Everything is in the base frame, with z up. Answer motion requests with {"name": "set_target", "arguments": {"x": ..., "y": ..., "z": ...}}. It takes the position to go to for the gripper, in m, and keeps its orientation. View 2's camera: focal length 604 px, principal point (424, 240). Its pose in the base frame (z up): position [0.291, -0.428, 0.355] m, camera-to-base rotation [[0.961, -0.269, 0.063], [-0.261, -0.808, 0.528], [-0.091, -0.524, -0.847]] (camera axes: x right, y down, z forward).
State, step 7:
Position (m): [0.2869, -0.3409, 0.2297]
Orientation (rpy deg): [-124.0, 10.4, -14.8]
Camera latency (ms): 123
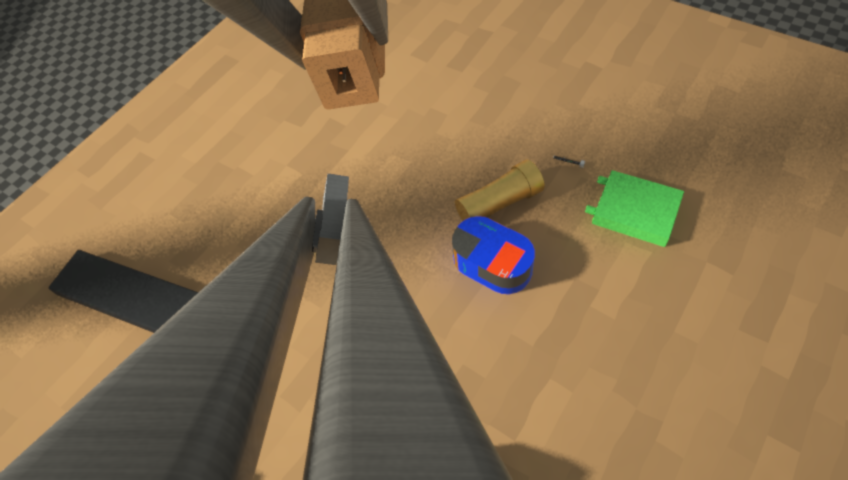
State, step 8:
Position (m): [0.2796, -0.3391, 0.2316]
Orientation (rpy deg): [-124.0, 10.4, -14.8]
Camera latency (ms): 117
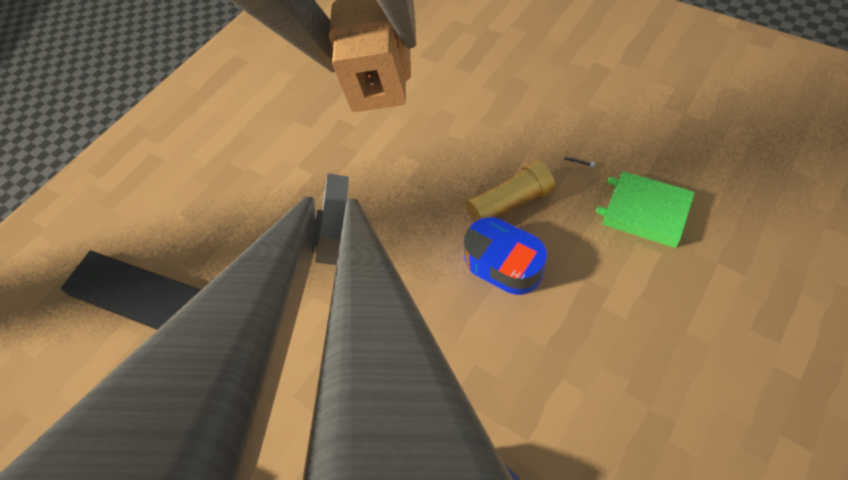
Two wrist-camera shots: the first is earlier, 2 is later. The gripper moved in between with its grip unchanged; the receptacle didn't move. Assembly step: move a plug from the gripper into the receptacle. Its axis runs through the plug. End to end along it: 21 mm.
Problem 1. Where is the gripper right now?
[0.2796, -0.3391, 0.2316]

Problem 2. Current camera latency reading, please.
117 ms
